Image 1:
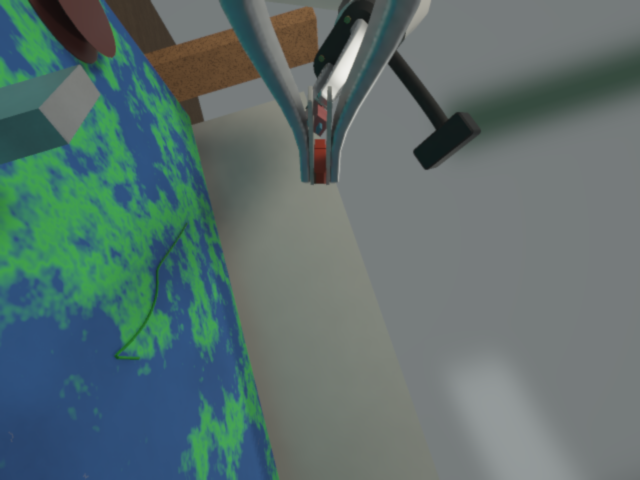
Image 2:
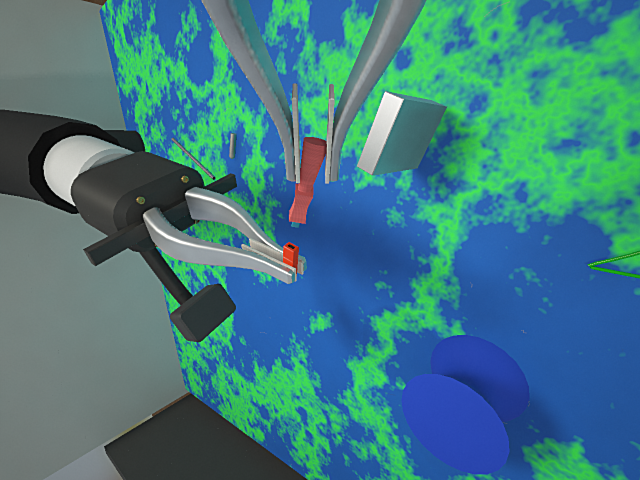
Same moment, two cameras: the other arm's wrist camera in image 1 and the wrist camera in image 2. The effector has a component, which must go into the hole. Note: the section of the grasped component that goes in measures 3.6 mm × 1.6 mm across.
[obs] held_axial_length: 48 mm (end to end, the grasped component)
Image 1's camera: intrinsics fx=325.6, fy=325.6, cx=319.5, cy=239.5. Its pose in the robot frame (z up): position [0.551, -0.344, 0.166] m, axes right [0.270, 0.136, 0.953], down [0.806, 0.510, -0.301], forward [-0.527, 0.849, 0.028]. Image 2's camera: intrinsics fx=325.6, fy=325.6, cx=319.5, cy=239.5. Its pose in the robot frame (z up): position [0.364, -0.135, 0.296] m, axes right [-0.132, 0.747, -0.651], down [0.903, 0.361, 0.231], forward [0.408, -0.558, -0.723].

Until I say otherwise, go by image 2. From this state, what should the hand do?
Tilt the component's tail end 7 degrees left and 5 degrees away from the camera, pivoting on its tip. Twist it 35 degrees clockwise, as seen from its tail end. Shift the component 1 mm left. Then slide it straight in.
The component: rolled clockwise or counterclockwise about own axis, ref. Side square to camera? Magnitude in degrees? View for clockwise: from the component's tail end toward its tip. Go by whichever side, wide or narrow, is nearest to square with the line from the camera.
Hard to tell from this view: probably between 14 degrees clockwise and 36 degrees counterclockwise. I'd look again from closer, or from another side.
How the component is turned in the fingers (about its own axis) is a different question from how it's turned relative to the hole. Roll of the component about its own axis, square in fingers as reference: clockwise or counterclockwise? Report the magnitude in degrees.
Can't tell exactly from this view: somewhere between 22 degrees clockwise and 9 degrees counterclockwise. A closer look or another angle would help.
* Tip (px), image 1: x=318, y=131
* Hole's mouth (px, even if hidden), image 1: x=319, y=145
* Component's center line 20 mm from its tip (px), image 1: x=319, y=116
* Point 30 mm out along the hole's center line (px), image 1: x=319, y=112
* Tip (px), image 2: x=295, y=226
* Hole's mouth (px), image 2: x=291, y=246
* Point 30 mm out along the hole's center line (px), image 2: x=294, y=199
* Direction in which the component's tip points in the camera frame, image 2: [-0.23, 0.66, 0.72]
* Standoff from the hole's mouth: 14 mm
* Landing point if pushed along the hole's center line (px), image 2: x=293, y=247
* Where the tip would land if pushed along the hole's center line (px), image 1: x=318, y=147
